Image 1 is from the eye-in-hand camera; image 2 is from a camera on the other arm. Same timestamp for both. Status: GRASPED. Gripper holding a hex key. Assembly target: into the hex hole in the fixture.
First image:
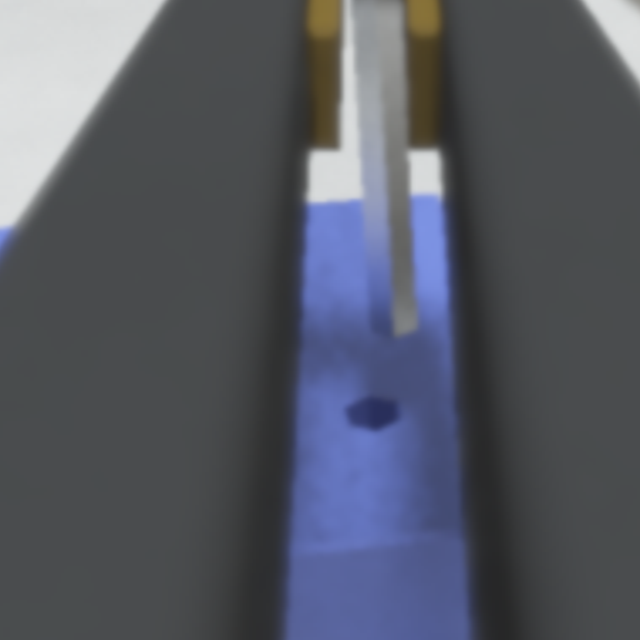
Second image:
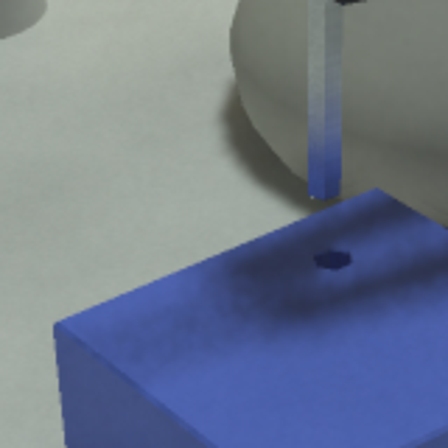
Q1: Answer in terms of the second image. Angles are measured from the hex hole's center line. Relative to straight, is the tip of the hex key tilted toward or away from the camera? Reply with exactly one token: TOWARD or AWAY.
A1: AWAY
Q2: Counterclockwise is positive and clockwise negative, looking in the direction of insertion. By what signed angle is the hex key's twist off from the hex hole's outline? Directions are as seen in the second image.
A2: -7°
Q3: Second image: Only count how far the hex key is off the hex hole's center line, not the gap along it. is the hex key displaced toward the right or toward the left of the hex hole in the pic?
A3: toward the left
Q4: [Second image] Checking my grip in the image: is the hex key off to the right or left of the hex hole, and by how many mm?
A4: Left, 1.0 mm
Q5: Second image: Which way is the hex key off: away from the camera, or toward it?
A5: away
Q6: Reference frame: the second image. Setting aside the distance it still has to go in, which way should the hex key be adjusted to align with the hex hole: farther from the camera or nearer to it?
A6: Nearer
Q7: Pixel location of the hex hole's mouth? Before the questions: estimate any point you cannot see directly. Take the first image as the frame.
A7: (372, 411)
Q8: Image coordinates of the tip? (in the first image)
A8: (394, 324)
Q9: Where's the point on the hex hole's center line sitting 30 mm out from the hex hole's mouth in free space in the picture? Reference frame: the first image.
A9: (367, 89)
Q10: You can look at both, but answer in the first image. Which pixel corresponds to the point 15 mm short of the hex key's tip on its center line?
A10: (385, 162)
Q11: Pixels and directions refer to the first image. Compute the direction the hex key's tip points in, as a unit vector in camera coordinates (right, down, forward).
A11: [0.04, 0.93, 0.37]
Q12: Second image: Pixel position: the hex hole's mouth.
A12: (333, 259)
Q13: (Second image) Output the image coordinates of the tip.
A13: (324, 191)
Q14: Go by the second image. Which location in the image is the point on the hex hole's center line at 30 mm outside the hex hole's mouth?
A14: (330, 32)
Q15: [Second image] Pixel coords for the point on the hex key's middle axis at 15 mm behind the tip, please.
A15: (324, 80)
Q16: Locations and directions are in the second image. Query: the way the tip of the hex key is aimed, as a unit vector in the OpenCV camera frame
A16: [0.10, 0.74, 0.66]
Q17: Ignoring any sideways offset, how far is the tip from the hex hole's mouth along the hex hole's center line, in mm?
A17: 8.5 mm
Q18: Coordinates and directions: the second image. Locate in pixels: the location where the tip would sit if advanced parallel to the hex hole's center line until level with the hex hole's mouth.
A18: (325, 252)
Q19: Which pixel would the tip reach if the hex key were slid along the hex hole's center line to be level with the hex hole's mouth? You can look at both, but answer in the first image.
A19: (394, 410)
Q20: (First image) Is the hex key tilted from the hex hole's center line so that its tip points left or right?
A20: Right
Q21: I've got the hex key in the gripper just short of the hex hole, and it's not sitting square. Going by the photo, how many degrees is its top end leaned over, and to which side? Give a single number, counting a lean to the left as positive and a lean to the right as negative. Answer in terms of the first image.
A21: 2°
